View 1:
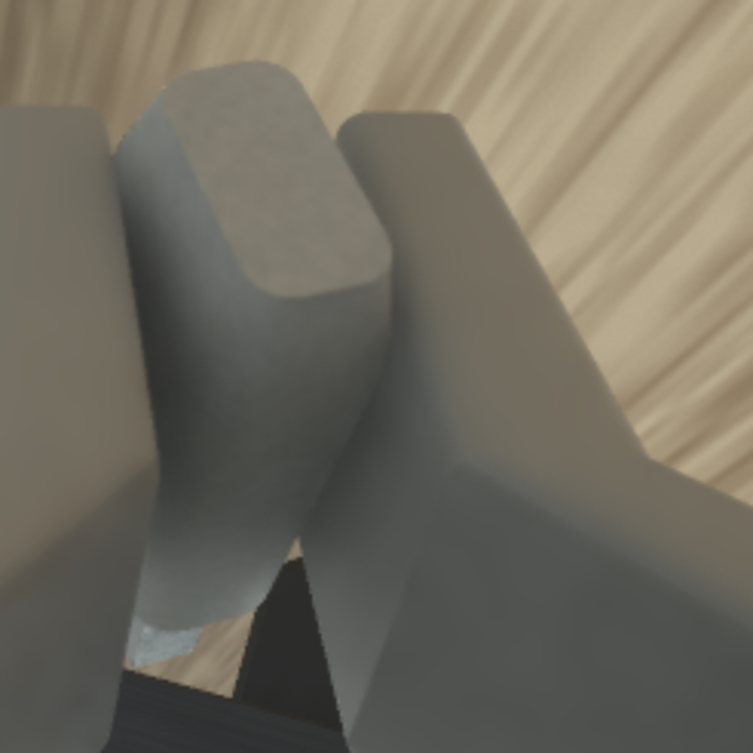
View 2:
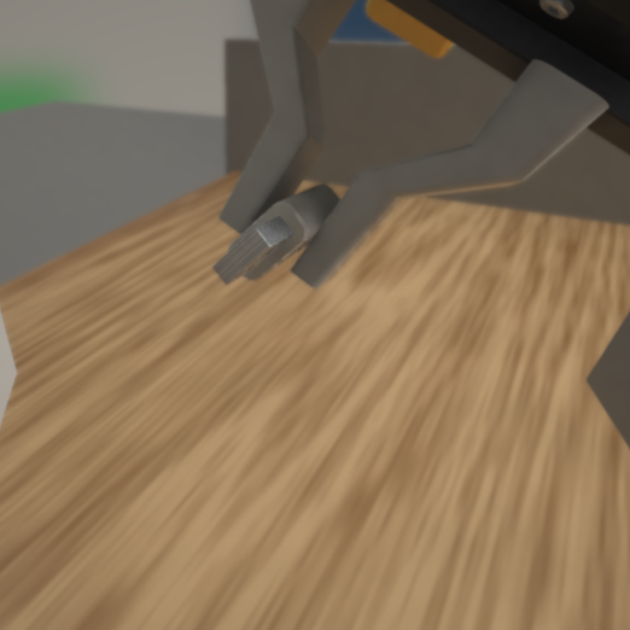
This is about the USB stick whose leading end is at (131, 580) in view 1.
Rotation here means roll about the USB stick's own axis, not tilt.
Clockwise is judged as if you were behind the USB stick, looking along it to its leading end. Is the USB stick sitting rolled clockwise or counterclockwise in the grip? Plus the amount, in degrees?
counterclockwise, 16°
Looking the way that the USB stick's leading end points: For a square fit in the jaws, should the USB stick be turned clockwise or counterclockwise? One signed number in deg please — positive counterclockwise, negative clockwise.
-16
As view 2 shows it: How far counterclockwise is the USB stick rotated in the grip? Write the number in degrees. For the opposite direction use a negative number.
-16
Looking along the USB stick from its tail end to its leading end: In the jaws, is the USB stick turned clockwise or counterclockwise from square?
counterclockwise
